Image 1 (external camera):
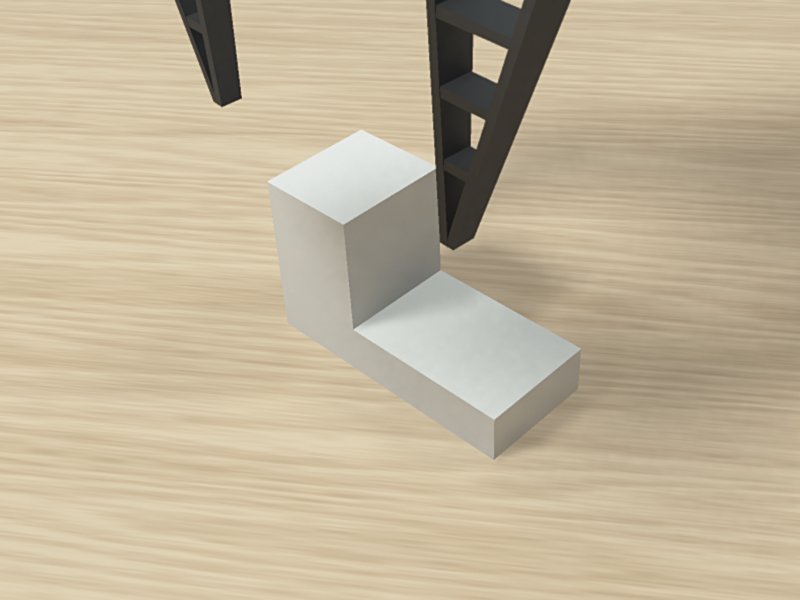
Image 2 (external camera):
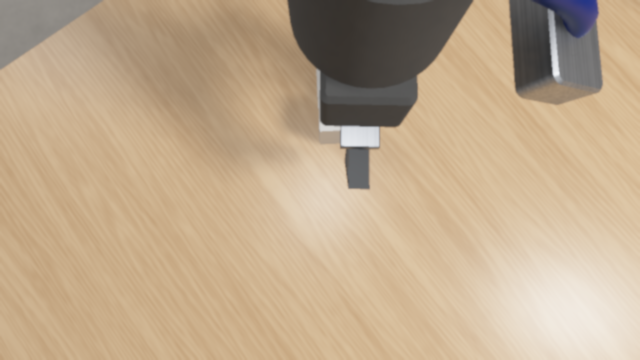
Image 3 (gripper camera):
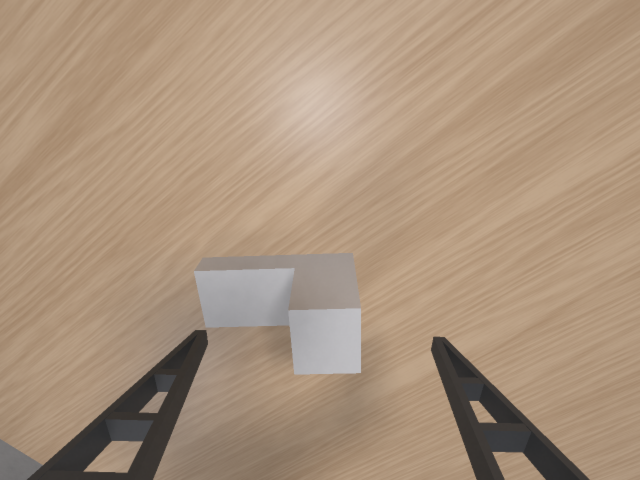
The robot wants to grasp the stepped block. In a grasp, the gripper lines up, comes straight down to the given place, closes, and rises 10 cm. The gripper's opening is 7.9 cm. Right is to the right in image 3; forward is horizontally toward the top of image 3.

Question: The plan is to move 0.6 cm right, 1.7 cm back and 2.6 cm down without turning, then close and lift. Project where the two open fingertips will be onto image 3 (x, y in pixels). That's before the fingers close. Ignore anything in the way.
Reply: (243, 329) and (424, 334)

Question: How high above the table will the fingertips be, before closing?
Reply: 2.6 cm

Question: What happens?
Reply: It's held firmly, and lifts cleanly.
